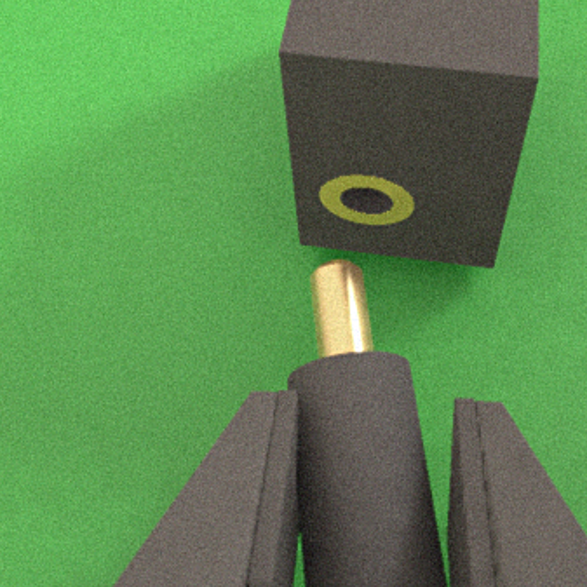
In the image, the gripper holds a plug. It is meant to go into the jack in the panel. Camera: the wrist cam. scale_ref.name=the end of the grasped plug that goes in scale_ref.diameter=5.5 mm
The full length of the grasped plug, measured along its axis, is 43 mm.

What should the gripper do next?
Tilt the plug's rear end 15° to the left, pivoting on its tip. Shift the plug 2.3 mm to the right and 0.7 mm away from the viewer. Then push it straight in.
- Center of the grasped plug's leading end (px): (335,268)
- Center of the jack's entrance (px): (366,200)
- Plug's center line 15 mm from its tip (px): (354,417)
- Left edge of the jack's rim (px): (339,196)
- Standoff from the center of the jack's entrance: 8.8 mm
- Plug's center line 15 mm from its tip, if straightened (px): (312,415)
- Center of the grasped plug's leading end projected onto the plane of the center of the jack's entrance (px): (346,194)
